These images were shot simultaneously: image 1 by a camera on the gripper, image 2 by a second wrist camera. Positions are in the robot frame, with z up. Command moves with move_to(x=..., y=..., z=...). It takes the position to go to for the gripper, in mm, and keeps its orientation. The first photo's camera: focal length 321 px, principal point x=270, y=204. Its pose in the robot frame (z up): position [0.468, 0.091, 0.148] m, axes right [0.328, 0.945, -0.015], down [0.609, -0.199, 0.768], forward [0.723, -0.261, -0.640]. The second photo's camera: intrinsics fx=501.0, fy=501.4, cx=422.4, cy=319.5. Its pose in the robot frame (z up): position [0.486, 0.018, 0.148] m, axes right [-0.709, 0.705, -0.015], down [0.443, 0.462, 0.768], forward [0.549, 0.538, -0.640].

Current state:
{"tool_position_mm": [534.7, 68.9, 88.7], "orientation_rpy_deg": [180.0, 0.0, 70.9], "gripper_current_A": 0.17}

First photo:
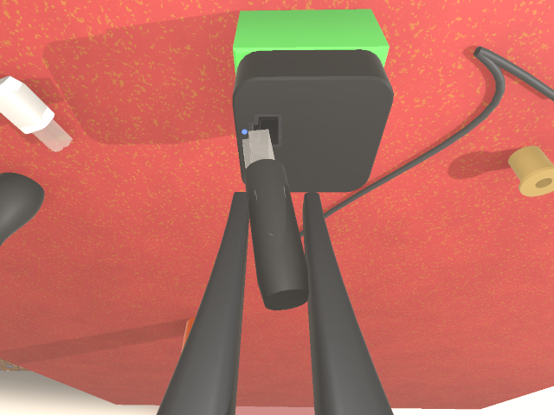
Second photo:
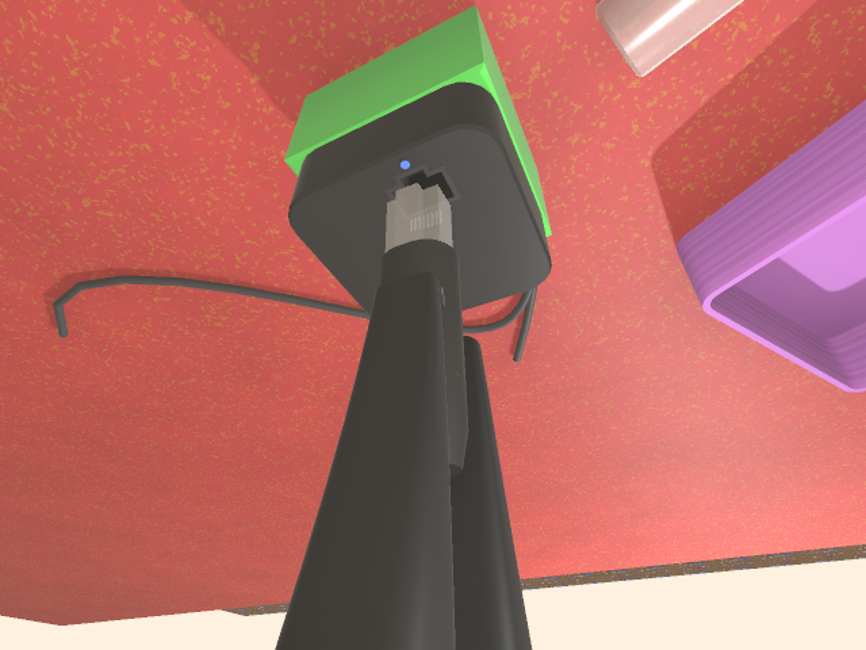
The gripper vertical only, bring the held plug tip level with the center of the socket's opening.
move_to(x=534.7, y=68.9, z=81.3)
